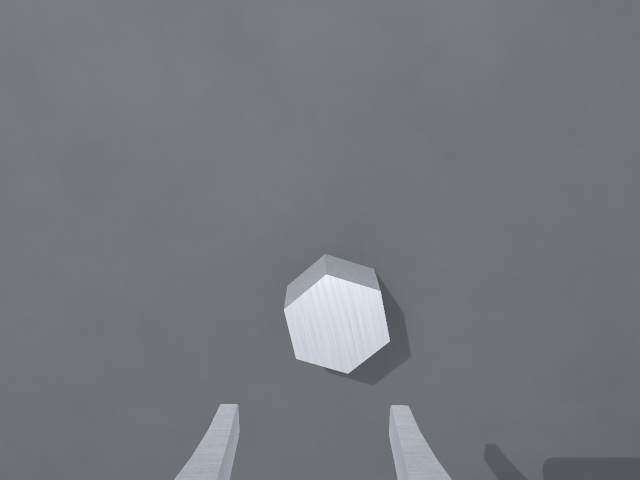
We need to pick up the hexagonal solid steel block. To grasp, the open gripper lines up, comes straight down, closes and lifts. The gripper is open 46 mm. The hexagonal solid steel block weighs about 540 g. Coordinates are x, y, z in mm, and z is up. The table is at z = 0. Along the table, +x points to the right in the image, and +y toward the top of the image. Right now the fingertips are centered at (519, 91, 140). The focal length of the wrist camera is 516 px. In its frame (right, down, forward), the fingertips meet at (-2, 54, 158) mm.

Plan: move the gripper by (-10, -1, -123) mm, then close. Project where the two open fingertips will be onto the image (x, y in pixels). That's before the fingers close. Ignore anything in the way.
(254, 273) and (340, 274)

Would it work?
No.

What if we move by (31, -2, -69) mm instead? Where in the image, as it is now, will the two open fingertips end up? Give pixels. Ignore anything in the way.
(332, 322) and (438, 323)

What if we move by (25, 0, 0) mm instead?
(319, 417) and (469, 418)

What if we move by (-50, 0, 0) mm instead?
(76, 418) and (227, 419)
